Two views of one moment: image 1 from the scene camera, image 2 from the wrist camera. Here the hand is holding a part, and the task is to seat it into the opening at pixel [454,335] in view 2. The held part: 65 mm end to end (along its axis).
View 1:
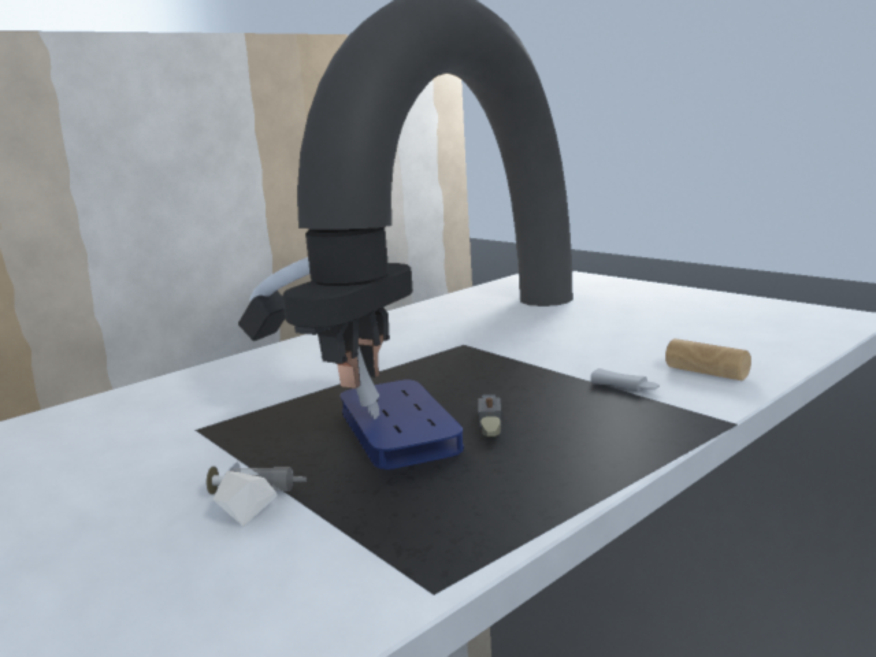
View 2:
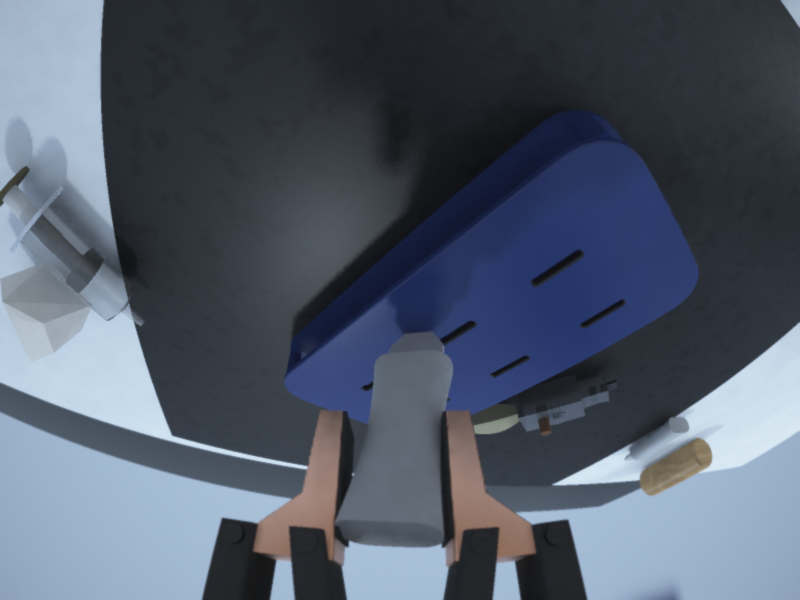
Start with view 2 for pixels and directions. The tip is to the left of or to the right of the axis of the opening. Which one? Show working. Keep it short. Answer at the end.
Tip at [418, 334], opening at [454, 335]
Gap along the axis ≈ 0.6 mm
Pushed straight in, it lands at [418, 332]
Its miss has a component of 35.4 px left
Scale that way ≈ 3.21 px/mm
Offset = 35.4 / 3.21 = 11.0 mm
Answer: Left
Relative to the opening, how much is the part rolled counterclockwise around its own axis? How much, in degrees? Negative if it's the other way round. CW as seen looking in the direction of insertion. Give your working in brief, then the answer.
Across its tip, its midline runs from [403, 335] to [433, 333]
Matched to the opening, that would run from [408, 342] to [429, 326]
So it's rolled about 37° clockwise
Answer: -37
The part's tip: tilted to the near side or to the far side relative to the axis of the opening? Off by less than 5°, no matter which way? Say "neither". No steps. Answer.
Far side
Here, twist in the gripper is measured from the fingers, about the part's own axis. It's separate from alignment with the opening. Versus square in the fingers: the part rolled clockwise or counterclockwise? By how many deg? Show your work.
Across its tip, its midline runs from [403, 335] to [433, 333]
Square in the fingers, that would run from [403, 333] to [433, 335]
So it's rolled about 11° counterclockwise
Answer: 11° counterclockwise
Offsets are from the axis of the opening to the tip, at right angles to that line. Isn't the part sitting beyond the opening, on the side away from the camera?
No
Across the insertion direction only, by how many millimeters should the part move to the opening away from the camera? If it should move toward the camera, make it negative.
+2.4 mm
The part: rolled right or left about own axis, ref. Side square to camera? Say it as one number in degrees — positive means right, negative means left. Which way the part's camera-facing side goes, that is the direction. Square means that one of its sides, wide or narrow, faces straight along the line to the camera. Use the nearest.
-16
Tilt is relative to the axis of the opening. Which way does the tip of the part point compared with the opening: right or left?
Right
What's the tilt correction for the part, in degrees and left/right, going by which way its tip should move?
5° left
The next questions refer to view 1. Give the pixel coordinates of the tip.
[377, 416]
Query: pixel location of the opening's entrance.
[385, 413]
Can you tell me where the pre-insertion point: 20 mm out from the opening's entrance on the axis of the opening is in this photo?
[383, 391]
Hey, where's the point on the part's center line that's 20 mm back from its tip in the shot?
[368, 396]
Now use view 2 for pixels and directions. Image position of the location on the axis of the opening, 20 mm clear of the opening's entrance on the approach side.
[459, 391]
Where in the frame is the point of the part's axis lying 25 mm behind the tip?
[410, 392]
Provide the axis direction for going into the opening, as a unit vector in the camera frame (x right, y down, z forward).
[0.00, -0.75, 0.67]
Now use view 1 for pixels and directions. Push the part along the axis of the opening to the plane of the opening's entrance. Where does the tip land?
[377, 417]
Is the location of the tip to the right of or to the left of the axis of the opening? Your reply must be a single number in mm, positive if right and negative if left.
-7.5
